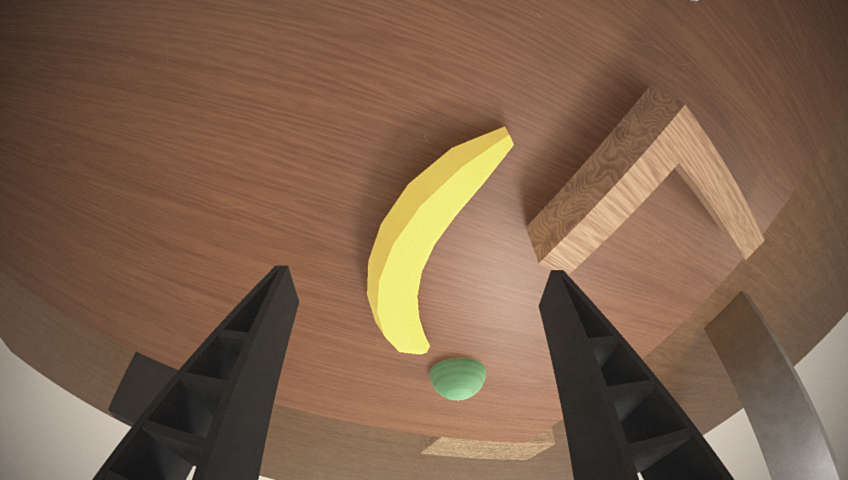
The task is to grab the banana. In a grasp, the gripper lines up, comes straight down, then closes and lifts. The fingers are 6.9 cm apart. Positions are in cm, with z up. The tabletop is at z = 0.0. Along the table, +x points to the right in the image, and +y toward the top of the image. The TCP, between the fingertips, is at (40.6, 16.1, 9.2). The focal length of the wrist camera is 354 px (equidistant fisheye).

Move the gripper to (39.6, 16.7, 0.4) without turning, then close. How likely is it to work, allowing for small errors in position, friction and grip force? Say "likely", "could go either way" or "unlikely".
unlikely

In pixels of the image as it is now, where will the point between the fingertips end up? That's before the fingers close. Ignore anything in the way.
(399, 141)

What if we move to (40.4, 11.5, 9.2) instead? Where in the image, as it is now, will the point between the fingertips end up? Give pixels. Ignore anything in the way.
(415, 377)

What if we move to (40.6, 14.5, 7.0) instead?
(420, 275)

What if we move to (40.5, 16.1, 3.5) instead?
(419, 184)

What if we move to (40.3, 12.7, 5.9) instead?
(413, 289)

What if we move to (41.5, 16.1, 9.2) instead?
(453, 288)

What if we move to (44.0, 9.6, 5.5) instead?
(493, 327)

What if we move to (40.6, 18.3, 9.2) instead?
(418, 219)

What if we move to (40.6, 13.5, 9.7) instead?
(419, 358)
